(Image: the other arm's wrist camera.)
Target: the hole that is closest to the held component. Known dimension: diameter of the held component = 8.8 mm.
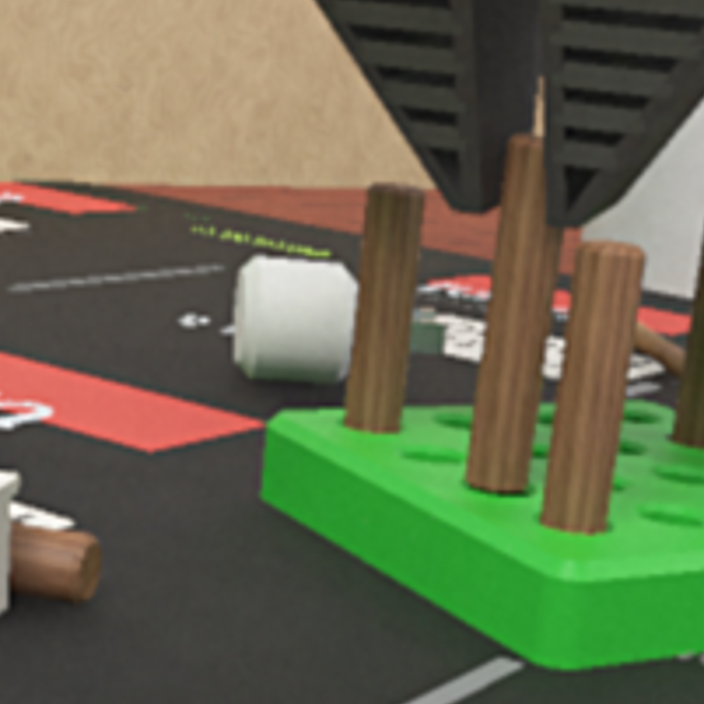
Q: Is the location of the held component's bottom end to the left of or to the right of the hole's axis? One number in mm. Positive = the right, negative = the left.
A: -0.5

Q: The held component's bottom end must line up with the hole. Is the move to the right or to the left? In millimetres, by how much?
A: 0.5 mm right

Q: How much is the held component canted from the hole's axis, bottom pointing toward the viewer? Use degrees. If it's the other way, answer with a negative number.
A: -1

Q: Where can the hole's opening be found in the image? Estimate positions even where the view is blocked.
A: [498, 486]

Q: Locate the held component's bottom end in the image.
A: [495, 486]

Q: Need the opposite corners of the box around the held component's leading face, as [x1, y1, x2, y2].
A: [469, 478, 521, 494]

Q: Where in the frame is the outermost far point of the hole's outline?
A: [499, 478]

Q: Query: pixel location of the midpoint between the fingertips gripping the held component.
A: [536, 207]

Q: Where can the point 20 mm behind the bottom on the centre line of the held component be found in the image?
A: [515, 343]

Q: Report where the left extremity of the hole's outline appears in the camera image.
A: [466, 482]

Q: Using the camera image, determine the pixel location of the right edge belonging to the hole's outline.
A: [531, 490]

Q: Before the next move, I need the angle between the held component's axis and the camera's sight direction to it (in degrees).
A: 74

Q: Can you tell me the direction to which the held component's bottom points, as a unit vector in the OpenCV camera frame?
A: [-0.12, 0.94, 0.33]

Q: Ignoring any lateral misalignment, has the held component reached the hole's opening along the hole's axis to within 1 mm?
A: yes

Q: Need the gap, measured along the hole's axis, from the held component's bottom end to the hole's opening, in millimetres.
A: 0.2

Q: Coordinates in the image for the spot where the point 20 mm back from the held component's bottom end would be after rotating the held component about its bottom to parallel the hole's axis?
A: [513, 342]

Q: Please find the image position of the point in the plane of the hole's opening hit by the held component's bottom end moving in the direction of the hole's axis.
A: [494, 488]
